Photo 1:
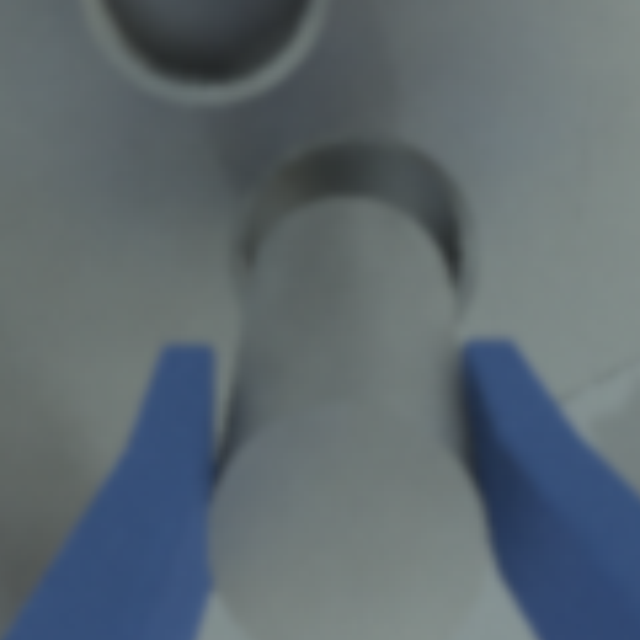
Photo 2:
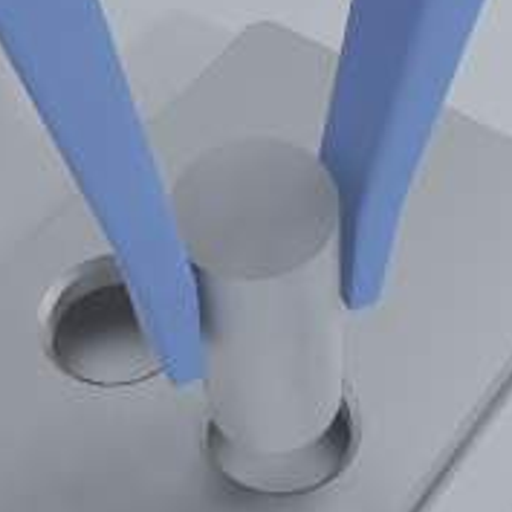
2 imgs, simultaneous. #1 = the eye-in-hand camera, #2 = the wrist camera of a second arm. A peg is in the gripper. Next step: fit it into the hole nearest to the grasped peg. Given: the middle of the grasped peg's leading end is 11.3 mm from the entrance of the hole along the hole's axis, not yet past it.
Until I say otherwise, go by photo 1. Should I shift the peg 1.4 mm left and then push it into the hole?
No. That move goes the wrong way. Swing the peg's tail end 5° right, pivoting on its leading end. Move the peg 1.4 mm right. Then push it straight in.
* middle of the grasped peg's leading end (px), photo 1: (349, 298)
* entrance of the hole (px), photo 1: (353, 257)
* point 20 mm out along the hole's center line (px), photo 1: (368, 322)
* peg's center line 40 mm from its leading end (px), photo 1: (347, 484)
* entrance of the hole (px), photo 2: (278, 420)
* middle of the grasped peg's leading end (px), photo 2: (273, 390)
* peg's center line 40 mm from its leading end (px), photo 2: (257, 247)
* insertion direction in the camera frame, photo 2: [0.03, 0.55, 0.84]
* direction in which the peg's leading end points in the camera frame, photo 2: [0.08, 0.50, 0.86]
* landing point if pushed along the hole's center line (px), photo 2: (272, 426)
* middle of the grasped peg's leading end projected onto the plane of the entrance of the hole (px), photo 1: (342, 263)
